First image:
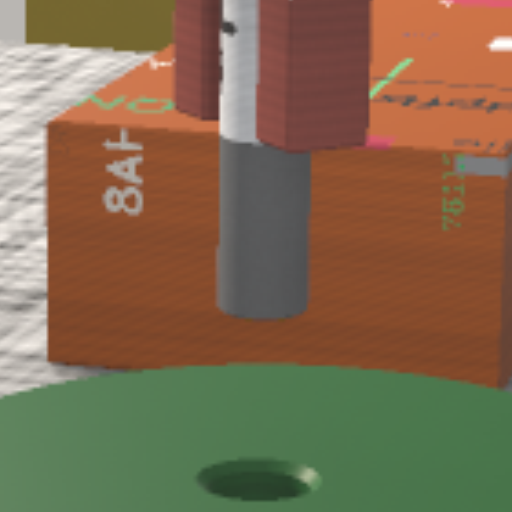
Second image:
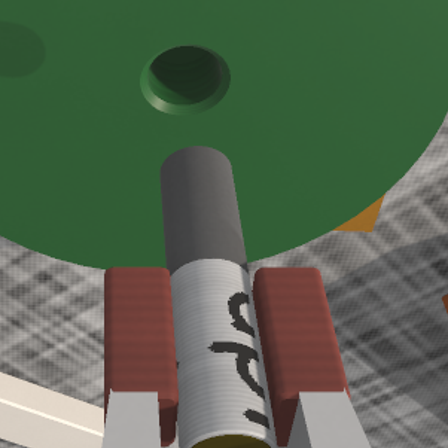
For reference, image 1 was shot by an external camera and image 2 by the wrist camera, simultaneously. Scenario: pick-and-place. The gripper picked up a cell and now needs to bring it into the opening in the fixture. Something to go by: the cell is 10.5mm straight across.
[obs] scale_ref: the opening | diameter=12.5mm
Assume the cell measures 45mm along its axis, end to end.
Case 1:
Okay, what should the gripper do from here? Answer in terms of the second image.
It's lined up and straight, so slide it straight in.
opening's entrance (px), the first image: (258, 479)
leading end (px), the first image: (262, 309)
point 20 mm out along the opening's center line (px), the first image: (260, 317)
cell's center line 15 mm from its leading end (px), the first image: (264, 184)
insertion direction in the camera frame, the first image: [-0.04, 0.96, 0.28]
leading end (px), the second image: (195, 170)
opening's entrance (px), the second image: (185, 81)
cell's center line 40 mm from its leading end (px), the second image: (225, 424)
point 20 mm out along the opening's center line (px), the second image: (194, 164)
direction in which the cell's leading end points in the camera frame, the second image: [0.00, -0.62, 0.79]
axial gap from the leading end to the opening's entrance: 21 mm
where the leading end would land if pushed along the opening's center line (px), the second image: (185, 82)
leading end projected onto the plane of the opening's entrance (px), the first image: (260, 479)
